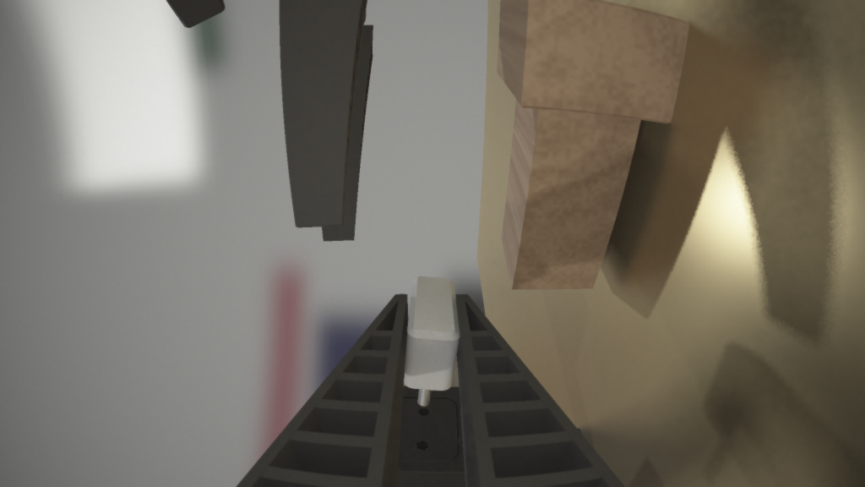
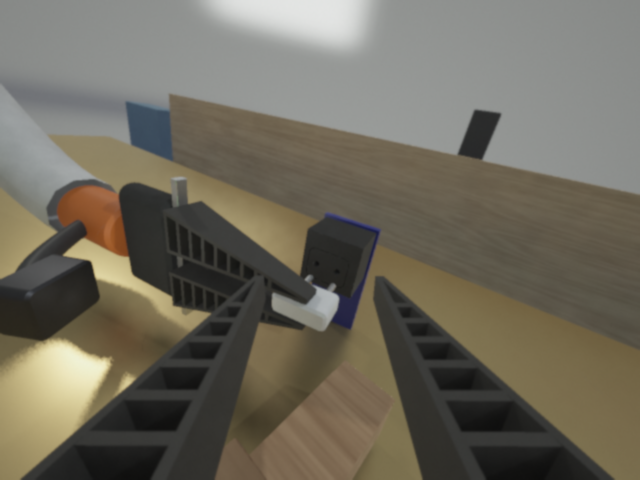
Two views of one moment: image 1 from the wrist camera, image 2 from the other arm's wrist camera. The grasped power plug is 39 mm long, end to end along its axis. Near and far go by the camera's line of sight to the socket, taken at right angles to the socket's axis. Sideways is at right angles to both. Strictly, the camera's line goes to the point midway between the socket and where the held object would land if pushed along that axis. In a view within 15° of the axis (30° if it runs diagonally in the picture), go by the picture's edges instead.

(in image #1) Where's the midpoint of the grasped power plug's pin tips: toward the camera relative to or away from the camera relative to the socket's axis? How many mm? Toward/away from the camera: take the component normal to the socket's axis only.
Away, 5 mm

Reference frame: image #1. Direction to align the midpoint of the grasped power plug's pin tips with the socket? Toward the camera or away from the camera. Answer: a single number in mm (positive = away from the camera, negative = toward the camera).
-5

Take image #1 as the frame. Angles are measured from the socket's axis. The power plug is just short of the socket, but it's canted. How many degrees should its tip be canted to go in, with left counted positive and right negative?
-5.5°
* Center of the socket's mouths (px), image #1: [423, 427]
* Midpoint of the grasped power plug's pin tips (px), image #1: [423, 386]
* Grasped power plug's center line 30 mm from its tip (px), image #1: [431, 323]
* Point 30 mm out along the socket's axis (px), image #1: [422, 375]
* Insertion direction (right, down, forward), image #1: [0.00, 0.93, 0.37]
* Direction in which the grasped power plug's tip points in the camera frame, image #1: [-0.10, 0.93, 0.35]
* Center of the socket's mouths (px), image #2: [326, 268]
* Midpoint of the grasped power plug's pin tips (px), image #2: [322, 281]
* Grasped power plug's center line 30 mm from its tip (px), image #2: [303, 304]
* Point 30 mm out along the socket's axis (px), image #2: [310, 284]
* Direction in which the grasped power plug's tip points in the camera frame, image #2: [0.42, -0.41, 0.81]
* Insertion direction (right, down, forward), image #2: [0.42, -0.32, 0.85]
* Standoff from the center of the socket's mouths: 20 mm
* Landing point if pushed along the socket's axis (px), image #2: [331, 270]
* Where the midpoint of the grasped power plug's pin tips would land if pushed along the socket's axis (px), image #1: [424, 418]
